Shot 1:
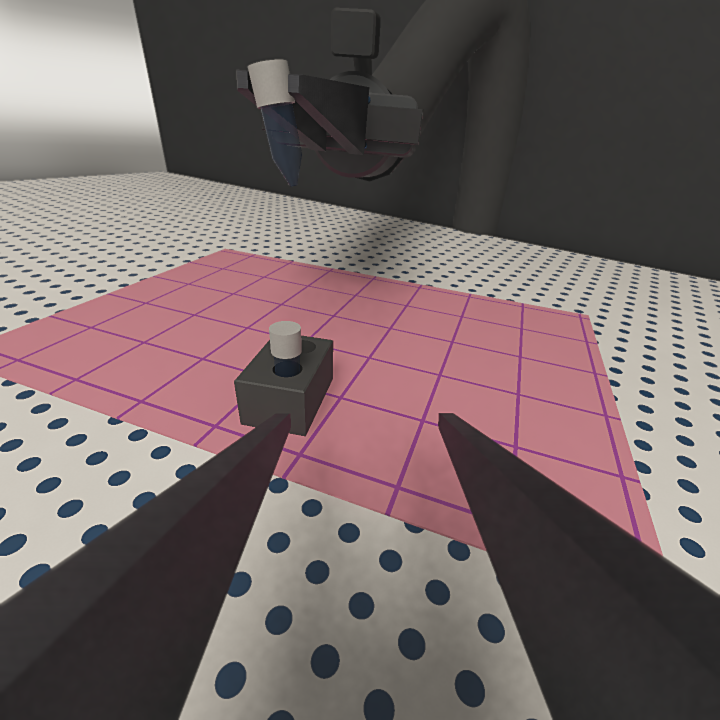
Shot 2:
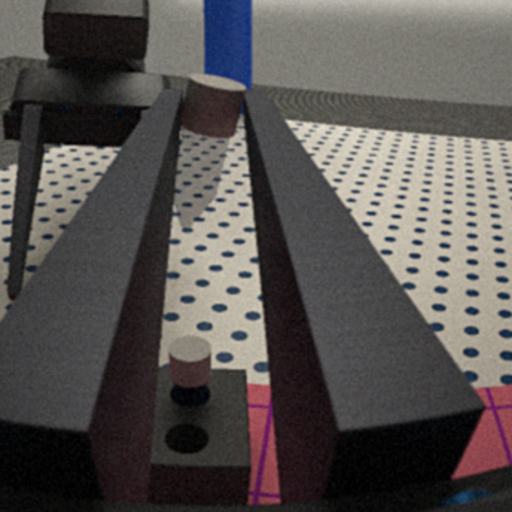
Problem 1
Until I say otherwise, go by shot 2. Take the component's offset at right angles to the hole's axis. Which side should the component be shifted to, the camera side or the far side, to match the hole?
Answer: The camera side, 5 mm.
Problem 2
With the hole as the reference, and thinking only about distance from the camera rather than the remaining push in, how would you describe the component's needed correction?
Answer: Closer to the camera
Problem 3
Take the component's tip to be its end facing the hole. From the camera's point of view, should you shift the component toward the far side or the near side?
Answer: The near side
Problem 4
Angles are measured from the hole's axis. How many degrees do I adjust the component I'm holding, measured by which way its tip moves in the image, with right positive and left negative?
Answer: 11°
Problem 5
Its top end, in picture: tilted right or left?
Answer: right
